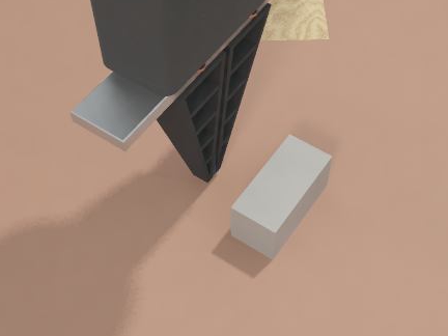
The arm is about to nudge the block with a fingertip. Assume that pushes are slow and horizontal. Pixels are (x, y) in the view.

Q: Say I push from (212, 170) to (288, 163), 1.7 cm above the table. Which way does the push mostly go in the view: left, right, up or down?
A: right

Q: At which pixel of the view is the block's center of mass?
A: (281, 196)

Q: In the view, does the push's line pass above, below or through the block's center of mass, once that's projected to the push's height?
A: Above it

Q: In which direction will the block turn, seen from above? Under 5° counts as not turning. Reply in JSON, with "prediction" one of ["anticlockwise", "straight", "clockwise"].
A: {"prediction": "clockwise"}
